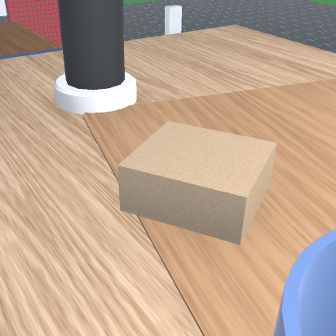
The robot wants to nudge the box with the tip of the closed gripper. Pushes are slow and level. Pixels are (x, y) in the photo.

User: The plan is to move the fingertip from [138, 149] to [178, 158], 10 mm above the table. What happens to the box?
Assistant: It slides, and turns clockwise by about 10° (seen from above).
